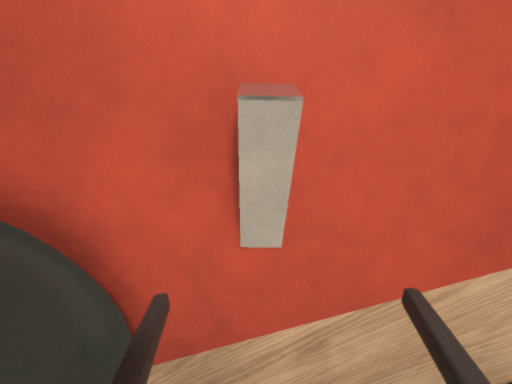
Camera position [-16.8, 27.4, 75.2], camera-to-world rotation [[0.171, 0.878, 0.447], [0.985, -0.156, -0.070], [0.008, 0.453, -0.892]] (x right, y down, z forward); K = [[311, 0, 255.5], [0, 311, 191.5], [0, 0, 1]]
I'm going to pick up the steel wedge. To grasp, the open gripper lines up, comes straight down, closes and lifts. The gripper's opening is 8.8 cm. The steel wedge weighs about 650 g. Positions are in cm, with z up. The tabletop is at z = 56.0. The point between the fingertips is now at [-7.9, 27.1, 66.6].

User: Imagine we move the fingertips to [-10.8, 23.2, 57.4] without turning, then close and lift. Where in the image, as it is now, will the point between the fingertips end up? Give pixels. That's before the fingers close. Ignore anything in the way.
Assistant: [202, 157]

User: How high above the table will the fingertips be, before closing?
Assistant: 1.4 cm

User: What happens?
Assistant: A finger hits the steel wedge on the way in.
